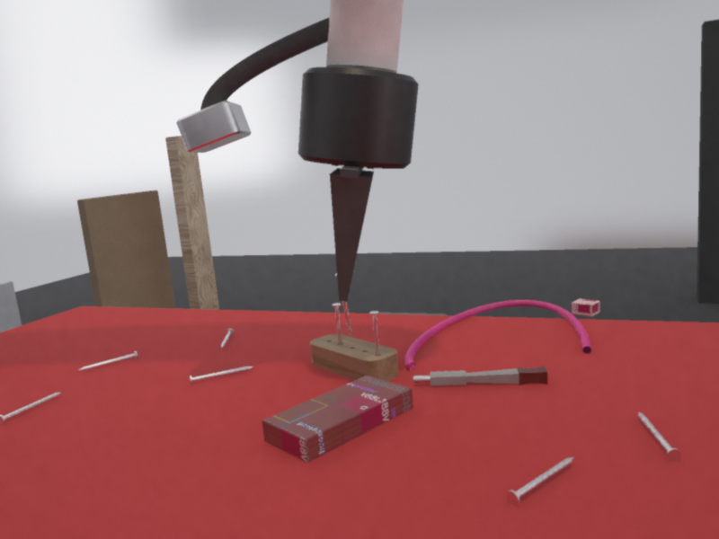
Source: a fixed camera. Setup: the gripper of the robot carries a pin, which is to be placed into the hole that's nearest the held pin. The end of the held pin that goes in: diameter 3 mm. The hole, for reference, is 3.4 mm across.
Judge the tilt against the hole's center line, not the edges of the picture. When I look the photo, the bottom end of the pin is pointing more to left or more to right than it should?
right
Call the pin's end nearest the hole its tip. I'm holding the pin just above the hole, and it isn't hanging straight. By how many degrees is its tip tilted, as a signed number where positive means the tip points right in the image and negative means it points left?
5°
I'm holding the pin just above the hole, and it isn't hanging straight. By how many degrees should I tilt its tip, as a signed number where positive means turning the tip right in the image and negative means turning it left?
-5°
